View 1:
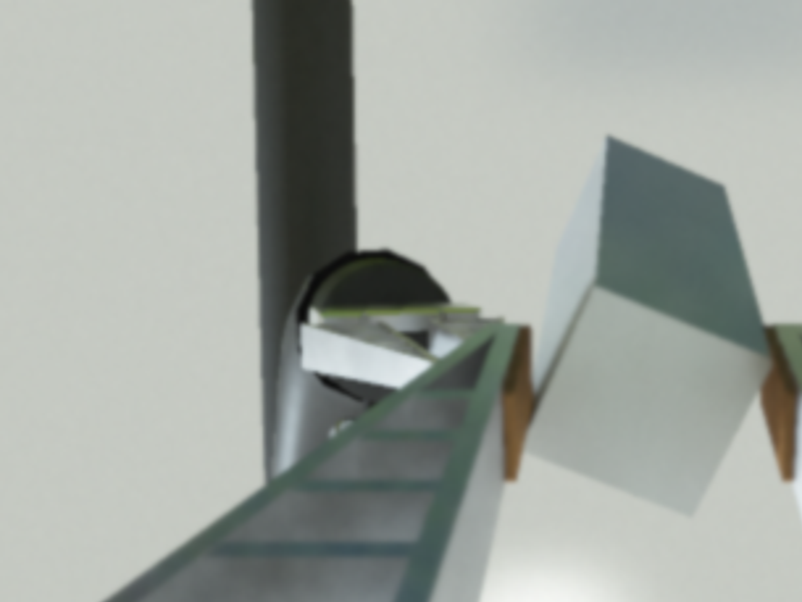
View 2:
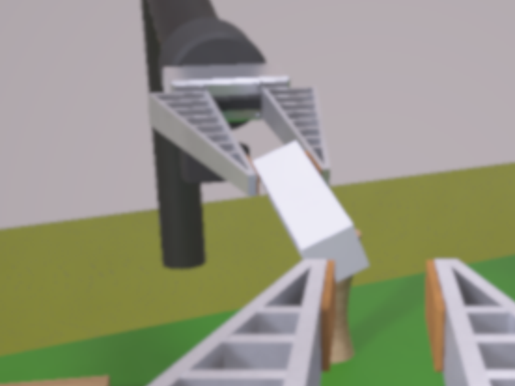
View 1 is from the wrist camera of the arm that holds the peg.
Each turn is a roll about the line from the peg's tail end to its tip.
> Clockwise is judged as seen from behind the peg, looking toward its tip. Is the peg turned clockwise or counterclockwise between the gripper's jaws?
clockwise
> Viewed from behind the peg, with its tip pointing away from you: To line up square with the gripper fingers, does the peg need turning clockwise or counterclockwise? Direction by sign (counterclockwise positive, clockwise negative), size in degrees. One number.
24
